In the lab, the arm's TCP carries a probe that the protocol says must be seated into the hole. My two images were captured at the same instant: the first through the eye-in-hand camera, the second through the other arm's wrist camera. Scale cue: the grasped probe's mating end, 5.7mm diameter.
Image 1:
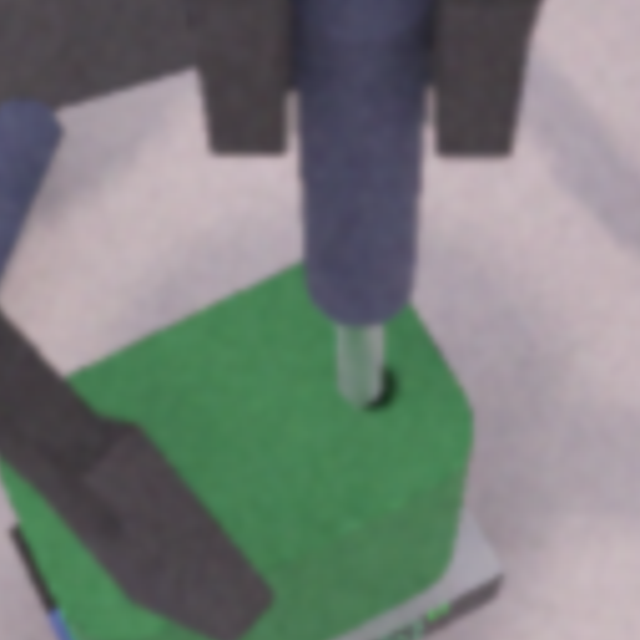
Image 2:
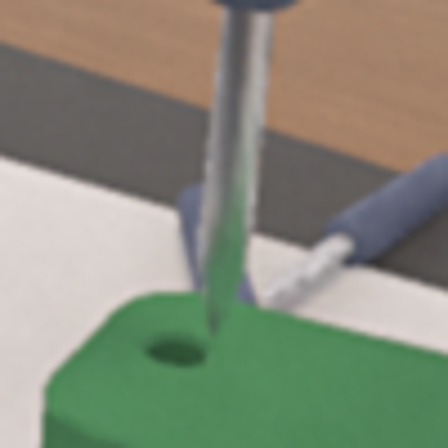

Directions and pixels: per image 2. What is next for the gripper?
Shift the probe 4.0 mm left and 1.3 mm toward the camera. Then push it straight in.
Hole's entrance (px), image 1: (373, 384)
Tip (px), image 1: (359, 406)
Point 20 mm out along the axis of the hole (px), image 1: (374, 325)
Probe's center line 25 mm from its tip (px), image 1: (359, 332)
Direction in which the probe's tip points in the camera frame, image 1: [0.01, 0.43, 0.90]
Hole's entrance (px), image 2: (177, 349)
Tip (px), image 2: (214, 334)
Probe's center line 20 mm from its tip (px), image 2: (232, 171)
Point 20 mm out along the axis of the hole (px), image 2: (193, 186)
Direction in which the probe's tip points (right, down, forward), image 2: [-0.07, 0.95, 0.31]
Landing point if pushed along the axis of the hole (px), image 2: (213, 347)
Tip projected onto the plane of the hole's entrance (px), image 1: (359, 410)
